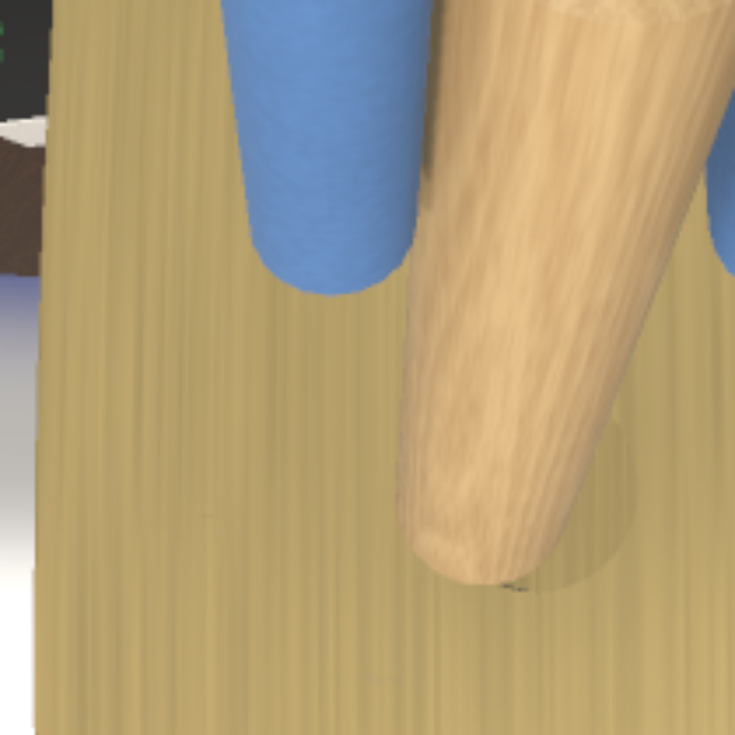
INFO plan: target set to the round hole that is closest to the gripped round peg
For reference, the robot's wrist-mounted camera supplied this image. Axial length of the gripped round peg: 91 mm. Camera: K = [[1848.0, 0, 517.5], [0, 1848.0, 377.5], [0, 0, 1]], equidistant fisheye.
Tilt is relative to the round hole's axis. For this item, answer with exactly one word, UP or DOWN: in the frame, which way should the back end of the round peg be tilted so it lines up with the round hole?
DOWN
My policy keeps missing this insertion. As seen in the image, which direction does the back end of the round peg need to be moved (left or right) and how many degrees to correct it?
Left, 18 degrees
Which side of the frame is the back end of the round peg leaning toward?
Right
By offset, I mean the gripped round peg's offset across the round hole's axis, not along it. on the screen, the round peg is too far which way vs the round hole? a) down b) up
a
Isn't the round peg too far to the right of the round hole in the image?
No
